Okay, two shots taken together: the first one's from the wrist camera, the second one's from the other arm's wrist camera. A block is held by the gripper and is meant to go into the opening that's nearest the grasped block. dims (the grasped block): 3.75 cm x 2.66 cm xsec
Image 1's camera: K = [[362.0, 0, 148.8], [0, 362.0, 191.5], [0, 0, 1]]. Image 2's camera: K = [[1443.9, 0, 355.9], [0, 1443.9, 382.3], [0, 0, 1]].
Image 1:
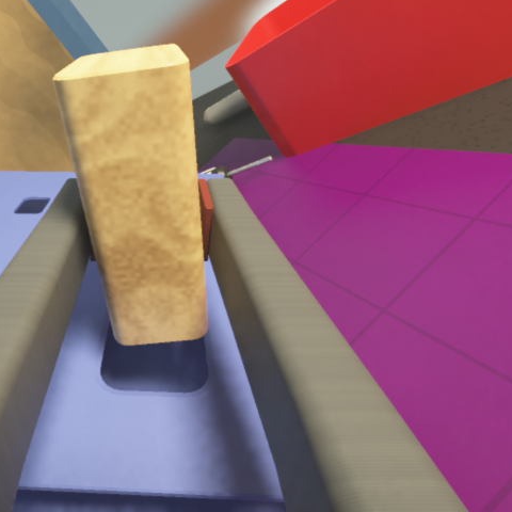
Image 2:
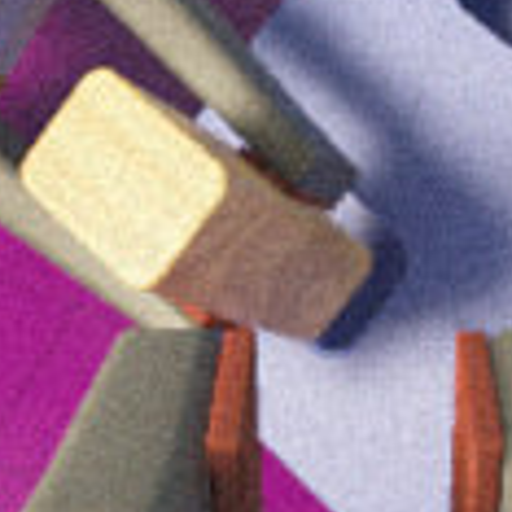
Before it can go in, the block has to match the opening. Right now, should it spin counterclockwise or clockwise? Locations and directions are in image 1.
clockwise
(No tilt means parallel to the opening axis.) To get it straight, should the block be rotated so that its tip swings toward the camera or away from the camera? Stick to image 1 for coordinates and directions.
Toward the camera
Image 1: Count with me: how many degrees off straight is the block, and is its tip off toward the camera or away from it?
2 degrees, away from the camera.
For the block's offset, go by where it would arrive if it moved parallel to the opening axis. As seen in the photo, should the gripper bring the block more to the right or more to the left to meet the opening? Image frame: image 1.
It should bring it more to the left.
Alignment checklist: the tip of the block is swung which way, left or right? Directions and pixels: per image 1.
right
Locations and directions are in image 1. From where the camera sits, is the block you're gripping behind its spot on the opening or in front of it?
Behind
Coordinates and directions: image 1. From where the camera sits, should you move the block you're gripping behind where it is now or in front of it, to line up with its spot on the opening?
In front
